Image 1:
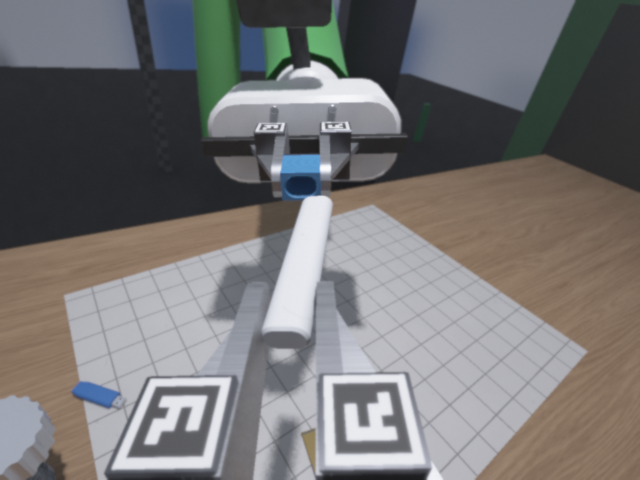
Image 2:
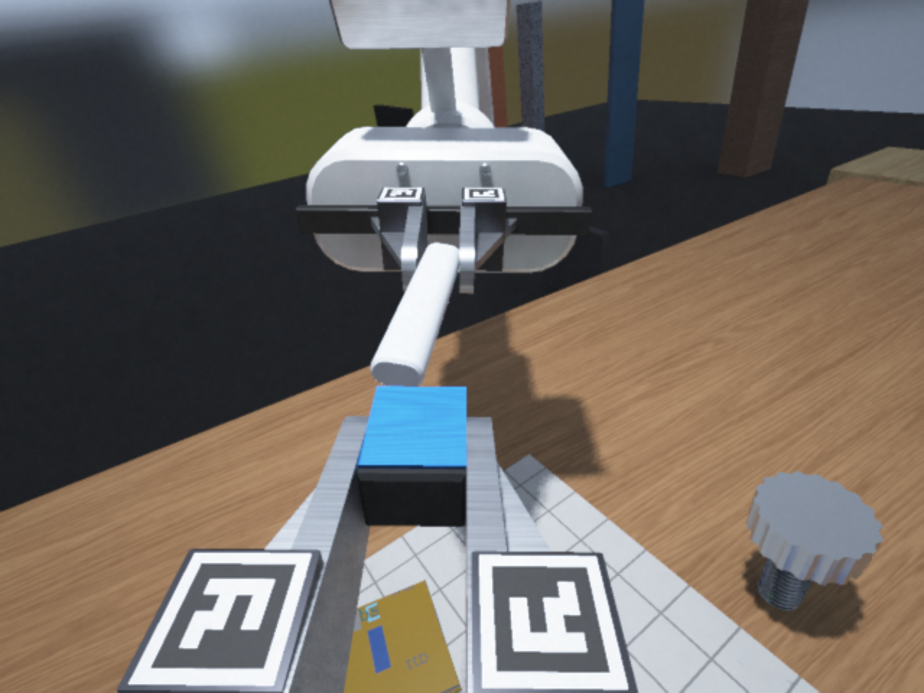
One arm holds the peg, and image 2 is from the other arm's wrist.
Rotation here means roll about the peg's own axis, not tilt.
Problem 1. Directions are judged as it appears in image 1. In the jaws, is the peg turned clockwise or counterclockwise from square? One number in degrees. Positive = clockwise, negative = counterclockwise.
-7

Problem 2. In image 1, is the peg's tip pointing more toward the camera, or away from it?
Away

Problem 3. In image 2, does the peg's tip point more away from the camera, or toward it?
Toward

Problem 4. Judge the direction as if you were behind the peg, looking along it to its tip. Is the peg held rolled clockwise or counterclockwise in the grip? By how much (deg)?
Counterclockwise, 7°

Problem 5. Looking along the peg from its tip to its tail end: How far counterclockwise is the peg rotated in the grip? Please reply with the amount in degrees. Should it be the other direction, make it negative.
-7

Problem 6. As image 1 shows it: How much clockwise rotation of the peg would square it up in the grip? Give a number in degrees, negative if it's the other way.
7
